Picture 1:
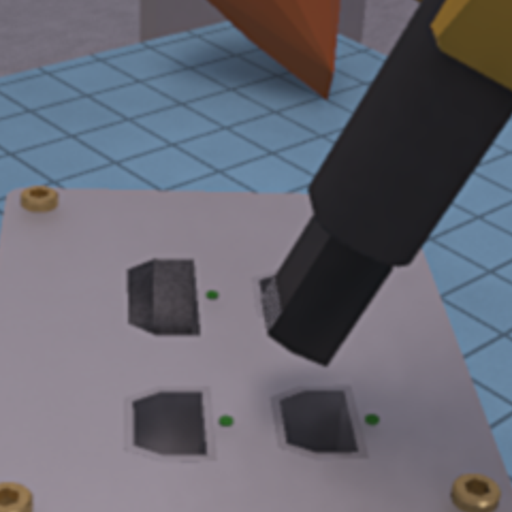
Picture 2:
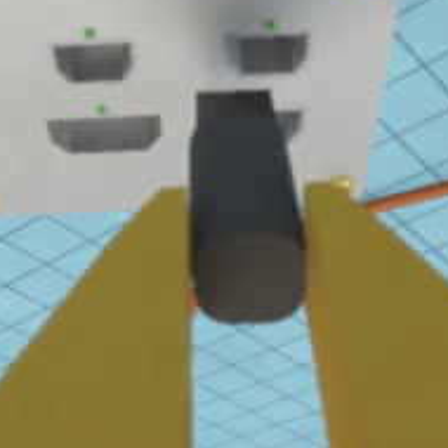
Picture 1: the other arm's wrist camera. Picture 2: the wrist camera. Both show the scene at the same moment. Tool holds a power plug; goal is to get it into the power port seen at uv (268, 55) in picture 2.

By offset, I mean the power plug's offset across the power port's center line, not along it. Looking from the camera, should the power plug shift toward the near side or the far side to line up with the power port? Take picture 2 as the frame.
Near side

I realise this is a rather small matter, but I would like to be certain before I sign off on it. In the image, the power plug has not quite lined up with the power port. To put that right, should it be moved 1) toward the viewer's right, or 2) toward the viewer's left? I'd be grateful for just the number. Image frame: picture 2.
1

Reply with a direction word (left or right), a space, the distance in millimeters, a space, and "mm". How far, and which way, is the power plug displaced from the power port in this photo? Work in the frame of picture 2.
left 7 mm

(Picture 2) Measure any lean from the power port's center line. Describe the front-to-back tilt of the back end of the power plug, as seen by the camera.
Leaning toward the camera
